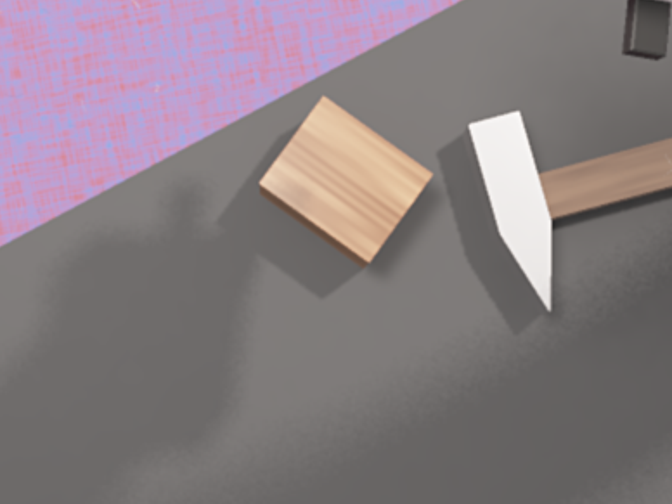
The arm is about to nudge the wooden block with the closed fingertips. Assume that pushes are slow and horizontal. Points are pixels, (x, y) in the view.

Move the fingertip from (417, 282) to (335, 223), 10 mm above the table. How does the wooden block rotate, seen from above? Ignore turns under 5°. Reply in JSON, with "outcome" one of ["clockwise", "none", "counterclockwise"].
{"outcome": "clockwise"}
